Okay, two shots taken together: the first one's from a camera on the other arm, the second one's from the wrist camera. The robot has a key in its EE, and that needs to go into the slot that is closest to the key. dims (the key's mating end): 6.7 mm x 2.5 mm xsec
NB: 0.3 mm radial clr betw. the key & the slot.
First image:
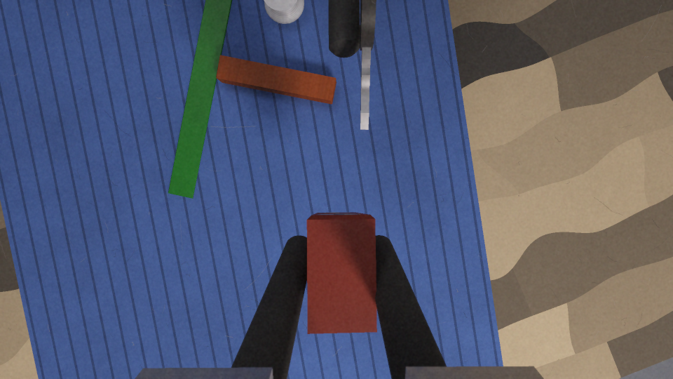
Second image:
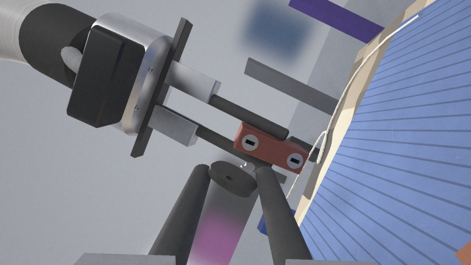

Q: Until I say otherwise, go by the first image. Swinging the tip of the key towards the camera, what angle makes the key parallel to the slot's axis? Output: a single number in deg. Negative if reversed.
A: 20
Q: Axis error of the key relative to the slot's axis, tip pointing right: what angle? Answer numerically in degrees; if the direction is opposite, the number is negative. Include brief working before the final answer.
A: Tip at (364, 129)
30 mm back along its center line: (366, 21)
If it were straight, that would be at (362, 34)
The difference has a component of 2.6 px right
At about 3.36 px/mm, that's 2.6 / 3.36 = 0.8 mm
Its back end leans asin(0.8 / 30) = 2° that way, so its tip points left
Answer: -2
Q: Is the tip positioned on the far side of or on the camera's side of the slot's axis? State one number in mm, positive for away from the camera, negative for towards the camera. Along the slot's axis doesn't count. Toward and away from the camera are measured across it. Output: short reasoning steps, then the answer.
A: The first image: tip at (364, 129), slot at (339, 214)
The second image: tip at (251, 164), slot at (250, 142)
Let g be the gap along the axis, d the offset away from the first image's camera, and s the offset to the right in the first image
s ≈ 8.0 mm
In the first image it looks 26.2 mm out along the axis: 1.0 g + 0.02 d = 26.2
In the second image it looks -2.6 mm across the axis (right is positive): 0.76 d - 0.65 s = -2.6
Solving: g = 26.1 mm, d = 3.4 mm
Answer: 3.4
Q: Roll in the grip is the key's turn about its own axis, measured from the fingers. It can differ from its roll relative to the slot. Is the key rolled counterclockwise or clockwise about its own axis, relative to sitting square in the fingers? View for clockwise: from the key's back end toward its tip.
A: clockwise
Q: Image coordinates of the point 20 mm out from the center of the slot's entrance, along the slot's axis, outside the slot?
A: (338, 147)
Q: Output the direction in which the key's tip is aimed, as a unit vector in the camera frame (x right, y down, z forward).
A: [0.00, 0.95, 0.30]
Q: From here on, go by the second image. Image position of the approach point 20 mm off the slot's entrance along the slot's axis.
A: (251, 149)
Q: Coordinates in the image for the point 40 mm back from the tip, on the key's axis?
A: (230, 179)
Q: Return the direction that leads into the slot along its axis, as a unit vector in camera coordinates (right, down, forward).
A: [-0.01, -0.21, 0.98]
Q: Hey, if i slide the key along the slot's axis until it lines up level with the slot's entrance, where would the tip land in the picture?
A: (249, 153)
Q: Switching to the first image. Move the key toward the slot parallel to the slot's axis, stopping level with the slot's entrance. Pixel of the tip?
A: (365, 213)
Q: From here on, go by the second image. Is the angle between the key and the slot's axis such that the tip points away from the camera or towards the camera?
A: away
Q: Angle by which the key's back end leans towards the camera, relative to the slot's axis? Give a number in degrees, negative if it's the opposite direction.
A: 12
